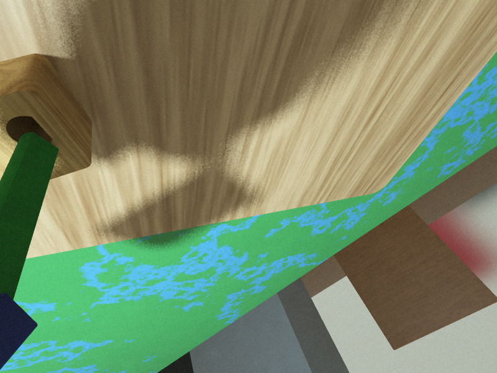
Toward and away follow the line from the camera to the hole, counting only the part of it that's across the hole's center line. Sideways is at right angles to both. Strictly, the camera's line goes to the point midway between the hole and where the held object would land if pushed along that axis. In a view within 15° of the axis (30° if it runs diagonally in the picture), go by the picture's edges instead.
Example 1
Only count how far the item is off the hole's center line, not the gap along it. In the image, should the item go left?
Yes
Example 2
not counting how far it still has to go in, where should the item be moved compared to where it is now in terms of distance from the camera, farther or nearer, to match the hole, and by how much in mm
nearer, 3.1 mm
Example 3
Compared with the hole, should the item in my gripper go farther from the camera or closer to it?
It should go closer to the camera.
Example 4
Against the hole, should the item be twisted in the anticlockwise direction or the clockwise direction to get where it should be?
clockwise
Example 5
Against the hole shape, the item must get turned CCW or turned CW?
CW
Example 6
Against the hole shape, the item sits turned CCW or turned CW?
CCW
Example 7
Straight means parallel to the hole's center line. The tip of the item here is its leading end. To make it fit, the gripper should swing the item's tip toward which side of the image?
Left
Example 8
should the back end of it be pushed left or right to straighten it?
right
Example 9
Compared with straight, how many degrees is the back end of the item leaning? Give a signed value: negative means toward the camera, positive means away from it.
+4°
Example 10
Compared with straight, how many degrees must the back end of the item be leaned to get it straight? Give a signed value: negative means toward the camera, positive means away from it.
-4°
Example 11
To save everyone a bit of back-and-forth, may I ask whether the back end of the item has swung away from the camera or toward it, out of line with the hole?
Away
